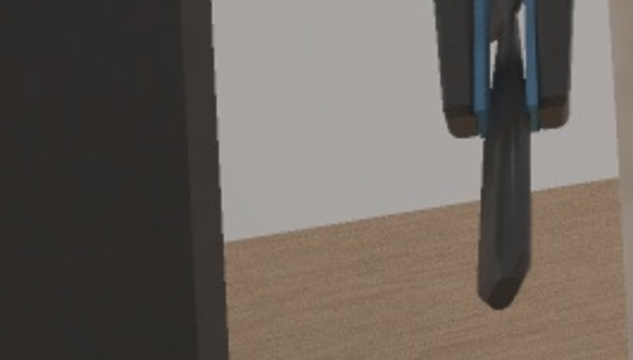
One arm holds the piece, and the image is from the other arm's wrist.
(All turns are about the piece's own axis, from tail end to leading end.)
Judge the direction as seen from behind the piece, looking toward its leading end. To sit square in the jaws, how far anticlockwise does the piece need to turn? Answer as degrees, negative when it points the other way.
-27
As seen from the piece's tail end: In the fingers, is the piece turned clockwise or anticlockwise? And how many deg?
27 degrees anticlockwise
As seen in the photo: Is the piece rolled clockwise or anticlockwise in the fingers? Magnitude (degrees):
27 degrees clockwise
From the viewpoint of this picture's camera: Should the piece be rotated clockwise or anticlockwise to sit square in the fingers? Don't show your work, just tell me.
anticlockwise
